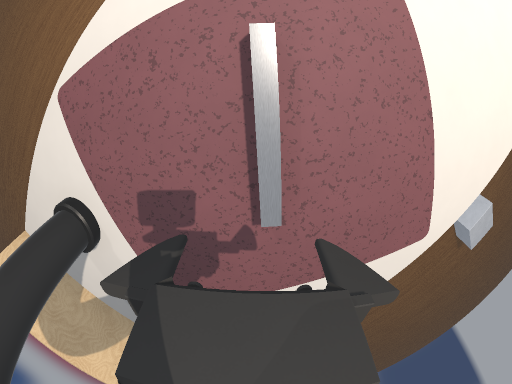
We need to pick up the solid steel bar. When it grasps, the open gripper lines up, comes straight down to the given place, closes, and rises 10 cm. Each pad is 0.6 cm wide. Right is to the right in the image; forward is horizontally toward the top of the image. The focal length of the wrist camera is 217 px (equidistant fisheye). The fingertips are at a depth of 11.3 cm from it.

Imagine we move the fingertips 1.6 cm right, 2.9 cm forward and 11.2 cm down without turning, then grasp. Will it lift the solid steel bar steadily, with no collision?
Yes

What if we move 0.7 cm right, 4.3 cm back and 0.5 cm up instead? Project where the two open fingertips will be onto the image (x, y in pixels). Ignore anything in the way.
(208, 294) and (316, 295)

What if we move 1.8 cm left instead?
(157, 236) and (282, 243)
